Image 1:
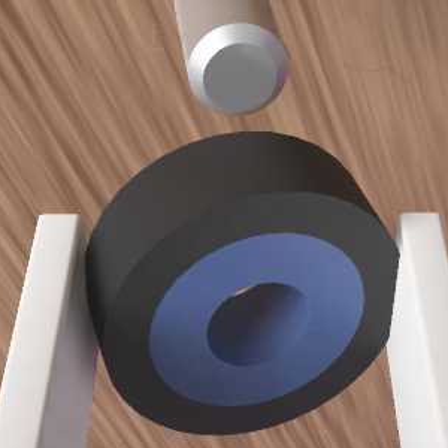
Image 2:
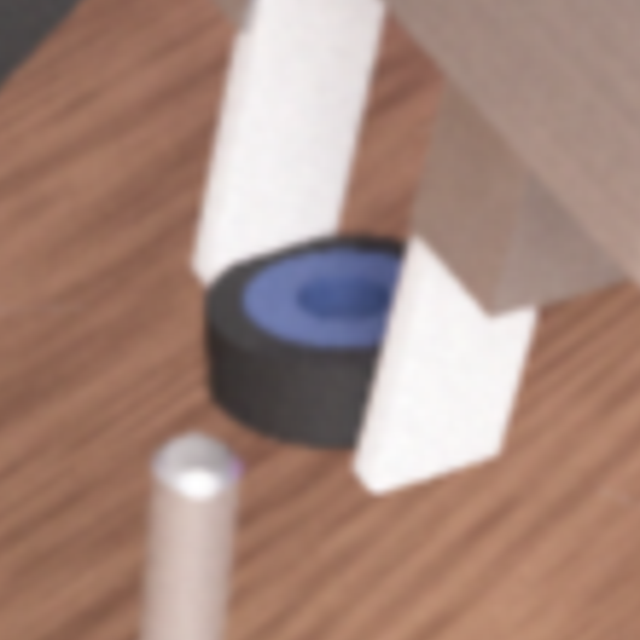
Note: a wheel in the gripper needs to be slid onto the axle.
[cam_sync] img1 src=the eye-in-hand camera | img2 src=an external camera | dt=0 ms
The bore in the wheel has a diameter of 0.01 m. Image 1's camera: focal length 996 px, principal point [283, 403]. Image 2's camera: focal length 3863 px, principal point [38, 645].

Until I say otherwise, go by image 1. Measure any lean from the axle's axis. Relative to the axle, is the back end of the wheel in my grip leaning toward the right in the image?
Yes

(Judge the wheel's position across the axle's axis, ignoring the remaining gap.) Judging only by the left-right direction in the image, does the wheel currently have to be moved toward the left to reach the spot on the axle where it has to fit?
No

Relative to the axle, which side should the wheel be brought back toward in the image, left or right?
Right

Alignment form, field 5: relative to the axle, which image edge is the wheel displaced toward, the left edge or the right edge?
Left edge

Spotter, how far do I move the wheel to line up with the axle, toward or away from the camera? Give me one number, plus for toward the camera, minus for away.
+15 mm
